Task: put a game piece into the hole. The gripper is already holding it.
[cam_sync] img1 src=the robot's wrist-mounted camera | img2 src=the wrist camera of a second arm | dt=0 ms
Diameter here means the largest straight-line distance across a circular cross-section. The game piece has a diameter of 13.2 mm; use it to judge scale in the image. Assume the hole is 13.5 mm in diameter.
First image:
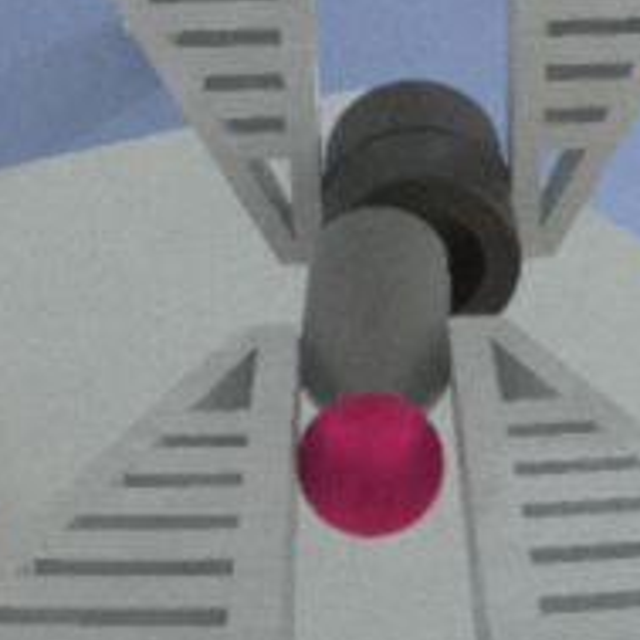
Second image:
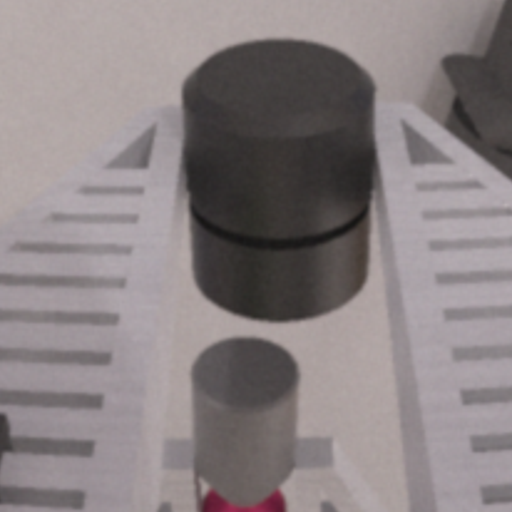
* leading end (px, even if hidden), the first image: [378, 263]
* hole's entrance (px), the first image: [420, 267]
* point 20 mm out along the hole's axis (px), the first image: [428, 377]
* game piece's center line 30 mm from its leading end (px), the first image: [370, 471]
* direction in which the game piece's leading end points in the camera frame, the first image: [0.02, -0.43, 0.90]
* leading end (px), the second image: [245, 370]
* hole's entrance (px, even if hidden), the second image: [280, 268]
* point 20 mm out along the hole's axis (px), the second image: [281, 386]
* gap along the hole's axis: 11 mm
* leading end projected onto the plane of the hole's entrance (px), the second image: [243, 304]
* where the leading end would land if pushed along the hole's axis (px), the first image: [377, 211]
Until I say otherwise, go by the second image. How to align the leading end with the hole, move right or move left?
right
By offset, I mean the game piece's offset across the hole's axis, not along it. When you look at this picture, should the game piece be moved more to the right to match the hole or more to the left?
right
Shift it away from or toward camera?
Away
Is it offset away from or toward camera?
Toward
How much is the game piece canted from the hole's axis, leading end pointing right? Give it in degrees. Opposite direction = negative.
1.8
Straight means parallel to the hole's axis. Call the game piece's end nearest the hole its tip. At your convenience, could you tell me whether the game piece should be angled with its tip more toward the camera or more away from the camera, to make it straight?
Away
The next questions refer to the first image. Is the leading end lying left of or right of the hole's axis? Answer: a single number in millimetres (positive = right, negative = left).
-4
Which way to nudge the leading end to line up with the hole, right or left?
right
